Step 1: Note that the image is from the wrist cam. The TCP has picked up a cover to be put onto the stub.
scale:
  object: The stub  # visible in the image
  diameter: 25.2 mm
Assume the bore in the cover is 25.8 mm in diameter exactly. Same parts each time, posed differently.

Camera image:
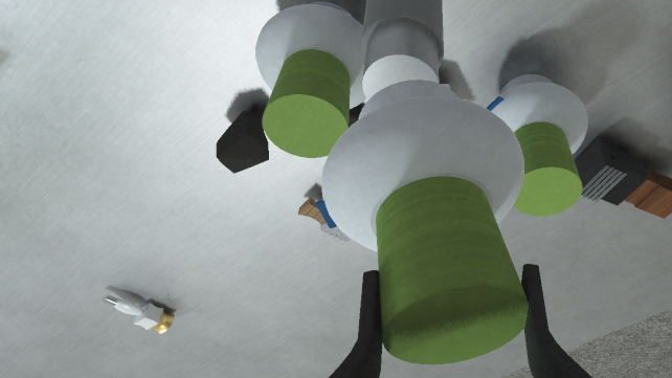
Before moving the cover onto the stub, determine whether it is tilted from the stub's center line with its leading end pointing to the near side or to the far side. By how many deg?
0°
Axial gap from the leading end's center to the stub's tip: 25.1 mm

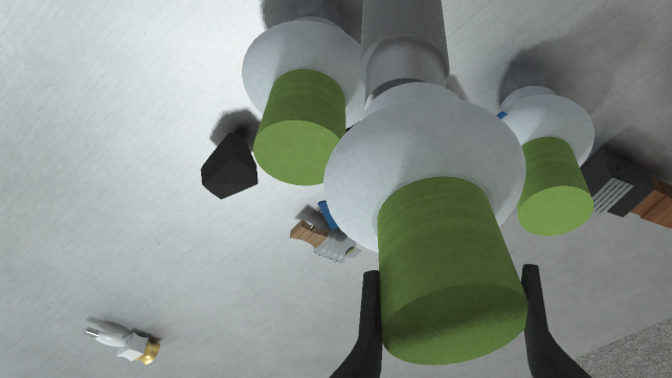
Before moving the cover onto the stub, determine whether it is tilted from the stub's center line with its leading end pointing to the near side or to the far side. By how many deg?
Far side, 1°
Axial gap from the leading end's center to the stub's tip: 6.9 mm

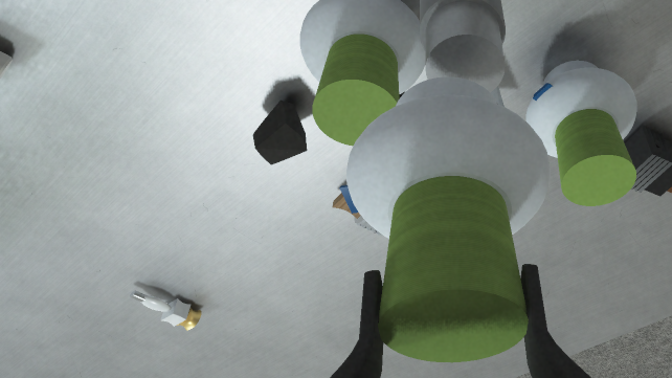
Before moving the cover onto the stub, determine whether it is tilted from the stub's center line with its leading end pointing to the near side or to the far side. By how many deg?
Near side, 1°
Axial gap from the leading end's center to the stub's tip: 20.8 mm

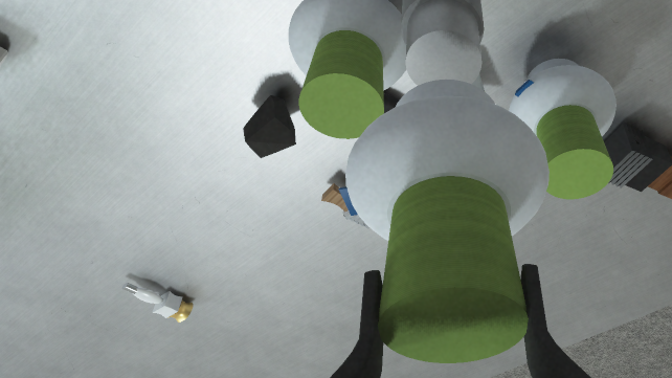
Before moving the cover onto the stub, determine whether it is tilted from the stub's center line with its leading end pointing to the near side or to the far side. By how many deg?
0°
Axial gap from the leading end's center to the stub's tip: 29.5 mm
